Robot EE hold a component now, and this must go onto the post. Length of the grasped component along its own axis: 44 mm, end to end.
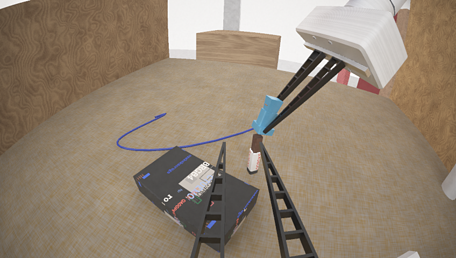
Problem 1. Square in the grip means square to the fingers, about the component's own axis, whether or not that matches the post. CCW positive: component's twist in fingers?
+11°

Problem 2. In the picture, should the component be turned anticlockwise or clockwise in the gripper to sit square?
clockwise

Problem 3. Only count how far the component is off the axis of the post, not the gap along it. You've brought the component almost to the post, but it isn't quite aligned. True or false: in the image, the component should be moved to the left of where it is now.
True

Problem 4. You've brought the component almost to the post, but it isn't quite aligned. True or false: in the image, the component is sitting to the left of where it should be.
False

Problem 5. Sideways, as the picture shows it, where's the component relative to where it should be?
Too far right

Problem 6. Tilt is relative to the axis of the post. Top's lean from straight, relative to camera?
12° away from the camera.

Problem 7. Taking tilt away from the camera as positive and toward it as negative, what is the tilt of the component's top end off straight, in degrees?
+12°

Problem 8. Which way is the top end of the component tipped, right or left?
It's tipped right.

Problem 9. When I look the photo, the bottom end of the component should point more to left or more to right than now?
right

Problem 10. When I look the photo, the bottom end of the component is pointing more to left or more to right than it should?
left
